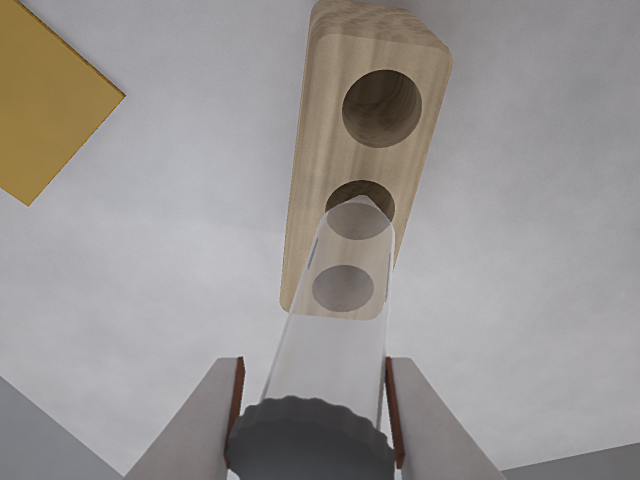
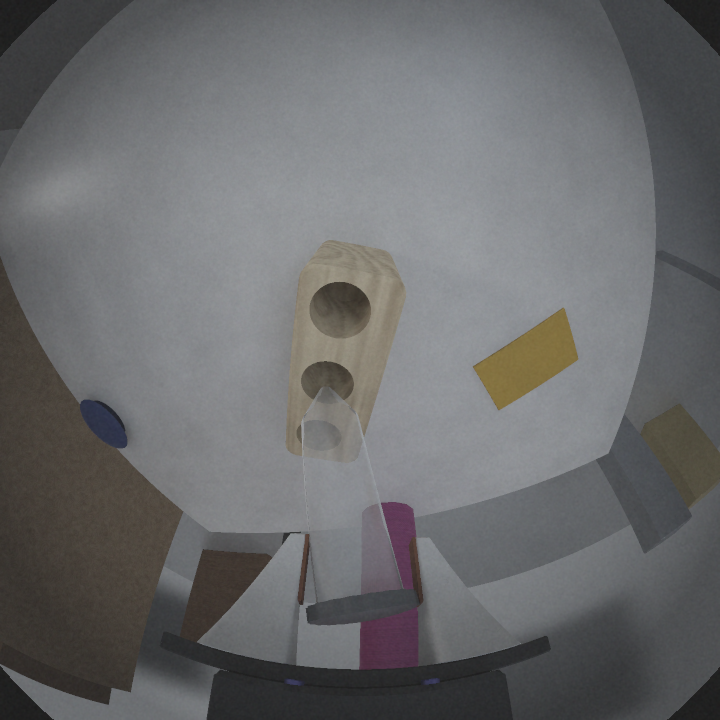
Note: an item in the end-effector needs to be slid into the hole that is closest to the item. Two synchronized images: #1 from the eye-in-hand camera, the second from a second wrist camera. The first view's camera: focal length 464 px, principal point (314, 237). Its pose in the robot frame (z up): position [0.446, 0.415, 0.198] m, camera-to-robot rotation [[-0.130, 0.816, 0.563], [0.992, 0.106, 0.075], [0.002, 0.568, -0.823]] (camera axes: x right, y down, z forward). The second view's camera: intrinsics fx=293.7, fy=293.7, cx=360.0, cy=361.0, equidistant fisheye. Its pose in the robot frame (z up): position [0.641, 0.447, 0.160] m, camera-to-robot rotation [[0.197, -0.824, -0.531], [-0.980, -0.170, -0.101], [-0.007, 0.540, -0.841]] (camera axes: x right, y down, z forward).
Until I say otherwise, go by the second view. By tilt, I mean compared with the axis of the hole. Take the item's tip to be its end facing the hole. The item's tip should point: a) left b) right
b

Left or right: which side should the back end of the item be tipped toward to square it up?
Left

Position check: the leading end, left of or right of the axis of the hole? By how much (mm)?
Left, 0.1 mm

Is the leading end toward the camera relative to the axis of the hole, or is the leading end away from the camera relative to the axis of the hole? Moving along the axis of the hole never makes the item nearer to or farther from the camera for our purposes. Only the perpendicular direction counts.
Away
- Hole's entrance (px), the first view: (359, 211)
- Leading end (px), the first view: (362, 202)
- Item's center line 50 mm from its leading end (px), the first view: (347, 278)
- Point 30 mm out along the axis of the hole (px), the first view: (366, 254)
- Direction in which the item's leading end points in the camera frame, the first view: [0.18, -0.55, 0.82]
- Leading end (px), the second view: (325, 391)
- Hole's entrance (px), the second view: (327, 383)
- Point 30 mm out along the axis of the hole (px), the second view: (321, 422)
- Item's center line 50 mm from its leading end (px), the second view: (336, 464)
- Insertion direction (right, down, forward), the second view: [0.01, -0.54, 0.84]
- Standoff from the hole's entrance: 0.8 mm
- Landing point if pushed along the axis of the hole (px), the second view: (325, 390)
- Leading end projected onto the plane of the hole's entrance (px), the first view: (362, 201)

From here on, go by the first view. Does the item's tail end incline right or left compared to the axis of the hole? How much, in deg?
Left, 10.4°
